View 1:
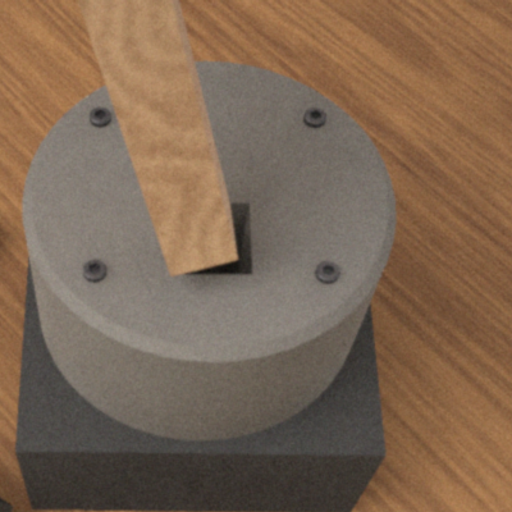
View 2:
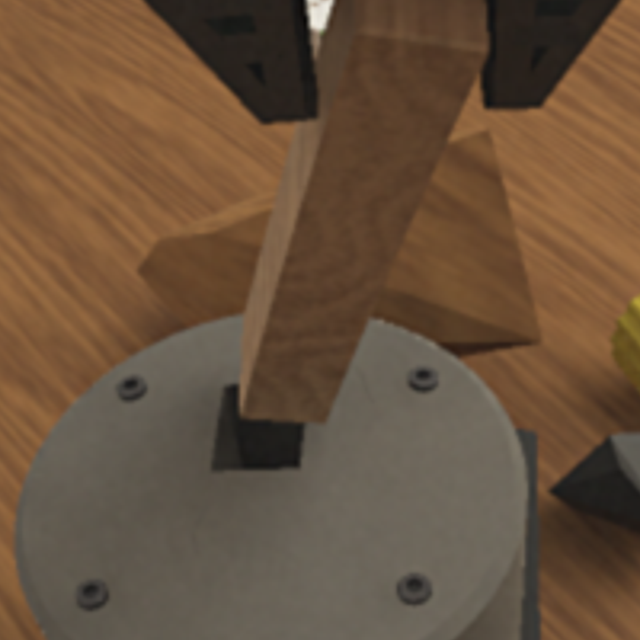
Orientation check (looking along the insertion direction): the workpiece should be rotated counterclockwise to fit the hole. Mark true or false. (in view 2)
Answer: False
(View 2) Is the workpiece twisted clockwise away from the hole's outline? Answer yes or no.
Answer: No
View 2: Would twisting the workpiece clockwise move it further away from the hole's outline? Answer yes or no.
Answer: No
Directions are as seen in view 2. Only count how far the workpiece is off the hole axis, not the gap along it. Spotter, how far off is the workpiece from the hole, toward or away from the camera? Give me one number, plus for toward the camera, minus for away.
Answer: -4.1 mm
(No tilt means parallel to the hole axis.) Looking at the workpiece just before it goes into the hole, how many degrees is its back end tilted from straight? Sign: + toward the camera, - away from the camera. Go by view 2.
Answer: +17°
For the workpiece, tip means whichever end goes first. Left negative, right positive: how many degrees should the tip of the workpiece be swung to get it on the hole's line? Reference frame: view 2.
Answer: 13°
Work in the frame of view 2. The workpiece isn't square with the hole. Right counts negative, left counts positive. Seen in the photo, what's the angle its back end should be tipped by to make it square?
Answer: 13°
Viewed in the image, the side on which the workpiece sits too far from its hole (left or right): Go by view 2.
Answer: Right
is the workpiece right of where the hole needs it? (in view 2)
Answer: yes
